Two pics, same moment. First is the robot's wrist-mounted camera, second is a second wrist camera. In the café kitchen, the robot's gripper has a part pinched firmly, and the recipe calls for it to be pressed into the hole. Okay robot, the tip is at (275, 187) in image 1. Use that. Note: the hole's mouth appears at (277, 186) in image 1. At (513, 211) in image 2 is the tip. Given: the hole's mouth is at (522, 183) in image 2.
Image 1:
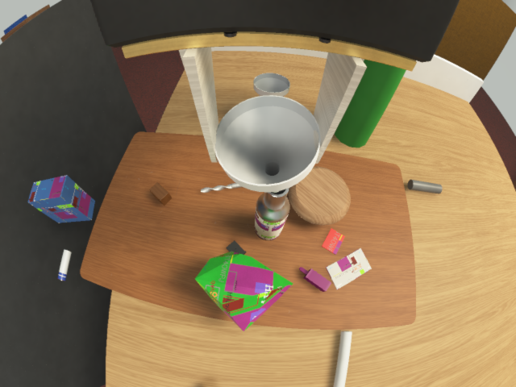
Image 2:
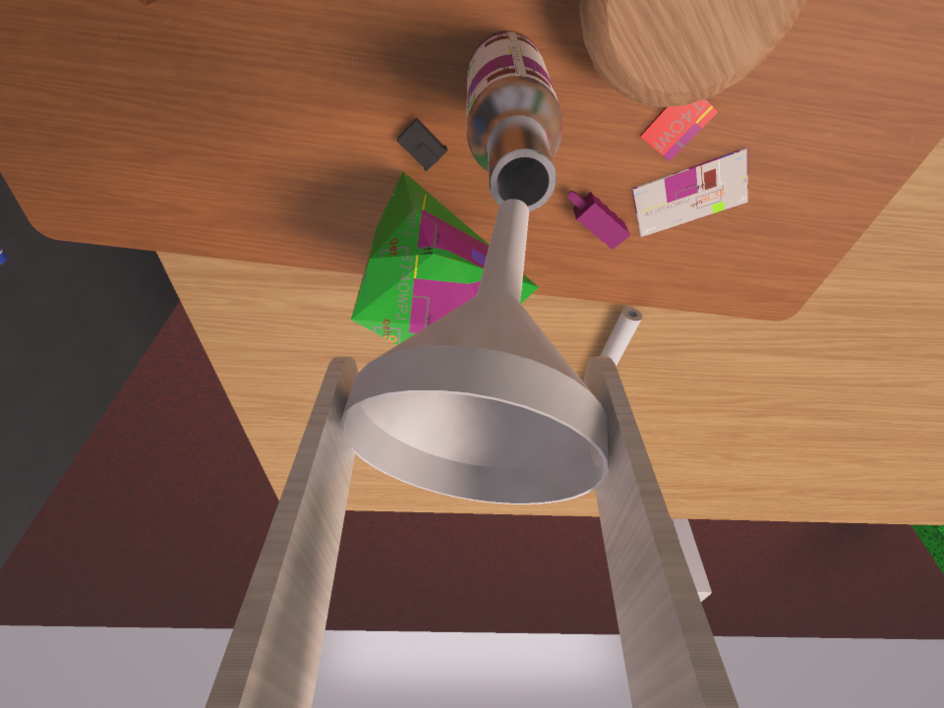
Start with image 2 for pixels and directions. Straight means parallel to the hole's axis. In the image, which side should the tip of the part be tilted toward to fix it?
Left
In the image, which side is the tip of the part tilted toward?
Right
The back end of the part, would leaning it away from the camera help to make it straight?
No
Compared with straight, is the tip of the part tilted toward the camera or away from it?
The tip is tilted 8° toward the camera.
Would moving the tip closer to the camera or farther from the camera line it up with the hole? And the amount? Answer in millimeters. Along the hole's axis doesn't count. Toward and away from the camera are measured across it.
5 mm closer
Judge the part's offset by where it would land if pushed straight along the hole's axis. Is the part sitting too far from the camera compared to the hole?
Yes
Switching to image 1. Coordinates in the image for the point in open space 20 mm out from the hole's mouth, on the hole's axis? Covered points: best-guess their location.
(279, 175)
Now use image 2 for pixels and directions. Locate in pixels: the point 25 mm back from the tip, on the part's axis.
(504, 265)
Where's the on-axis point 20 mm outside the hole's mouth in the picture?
(527, 213)
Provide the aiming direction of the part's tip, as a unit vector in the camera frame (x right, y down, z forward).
[0.16, -0.82, 0.56]
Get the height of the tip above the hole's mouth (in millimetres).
9
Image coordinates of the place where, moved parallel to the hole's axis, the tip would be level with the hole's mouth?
(512, 199)
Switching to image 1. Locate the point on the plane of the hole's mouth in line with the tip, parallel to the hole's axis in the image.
(274, 191)
